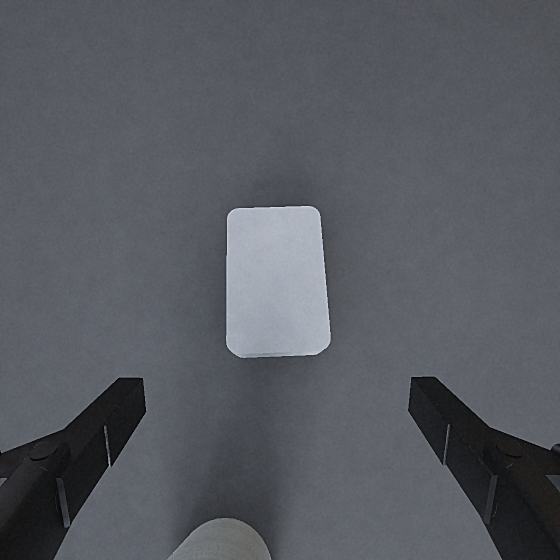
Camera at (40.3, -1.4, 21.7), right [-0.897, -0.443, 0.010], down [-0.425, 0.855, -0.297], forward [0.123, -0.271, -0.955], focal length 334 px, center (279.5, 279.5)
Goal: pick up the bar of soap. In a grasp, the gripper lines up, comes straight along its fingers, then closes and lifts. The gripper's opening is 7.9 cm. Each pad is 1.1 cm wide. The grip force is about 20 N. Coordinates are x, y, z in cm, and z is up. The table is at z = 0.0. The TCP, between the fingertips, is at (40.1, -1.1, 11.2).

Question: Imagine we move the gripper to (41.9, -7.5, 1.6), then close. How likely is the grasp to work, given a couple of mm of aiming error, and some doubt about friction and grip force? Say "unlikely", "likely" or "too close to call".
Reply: unlikely

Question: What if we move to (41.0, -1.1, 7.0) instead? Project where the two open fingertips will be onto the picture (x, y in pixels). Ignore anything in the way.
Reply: (165, 382) and (352, 381)

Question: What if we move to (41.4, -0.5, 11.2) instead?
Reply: (96, 393) and (361, 392)
